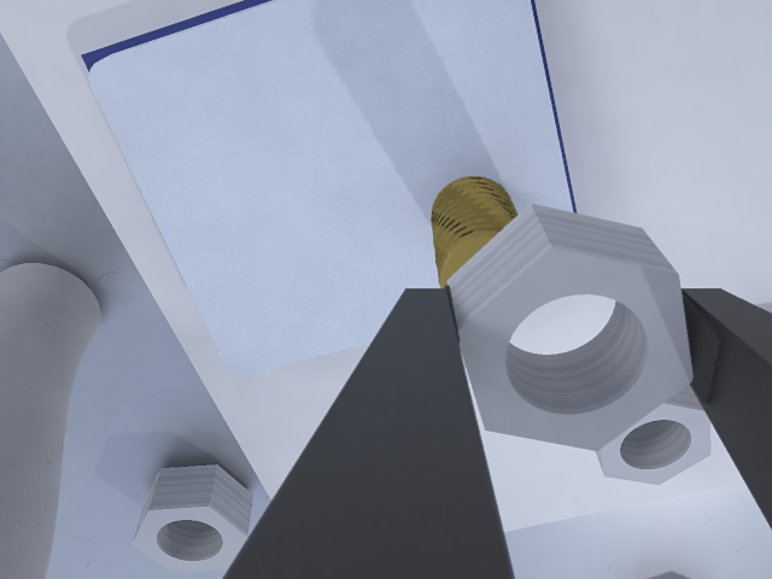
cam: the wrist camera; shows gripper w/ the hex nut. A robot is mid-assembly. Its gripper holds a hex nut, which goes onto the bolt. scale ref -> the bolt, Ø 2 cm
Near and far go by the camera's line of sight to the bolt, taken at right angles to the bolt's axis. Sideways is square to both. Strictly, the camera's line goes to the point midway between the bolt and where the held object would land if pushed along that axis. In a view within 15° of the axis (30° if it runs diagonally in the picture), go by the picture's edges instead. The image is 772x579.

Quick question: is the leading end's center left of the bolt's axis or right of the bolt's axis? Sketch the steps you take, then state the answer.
Leading end at [553, 301], bolt at [489, 279]
Gap along the axis ≈ 19.9 mm
Pushed straight on, it lands at [532, 252]
Its miss has a component of 49.5 px right
Scale that way ≈ 5.25 px/mm
Offset = 49.5 / 5.25 = 9.4 mm
Answer: right

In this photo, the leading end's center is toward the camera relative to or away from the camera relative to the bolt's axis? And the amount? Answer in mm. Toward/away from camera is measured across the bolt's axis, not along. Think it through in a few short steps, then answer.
Leading end at [553, 301], bolt at [489, 279]
Gap along the axis ≈ 19.9 mm
Pushed straight on, it lands at [532, 252]
Its miss has a component of 12.2 px toward the camera
Scale that way ≈ 4.6 px/mm
Offset = 12.2 / 4.6 = 2.7 mm
Answer: 2.7 mm toward

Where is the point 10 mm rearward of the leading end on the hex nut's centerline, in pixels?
[566, 332]

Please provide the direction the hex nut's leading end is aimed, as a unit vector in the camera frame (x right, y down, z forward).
[0.00, -0.46, 0.89]

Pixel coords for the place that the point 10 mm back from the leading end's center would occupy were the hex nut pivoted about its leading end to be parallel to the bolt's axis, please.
[566, 332]

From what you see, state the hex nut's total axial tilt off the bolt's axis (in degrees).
0
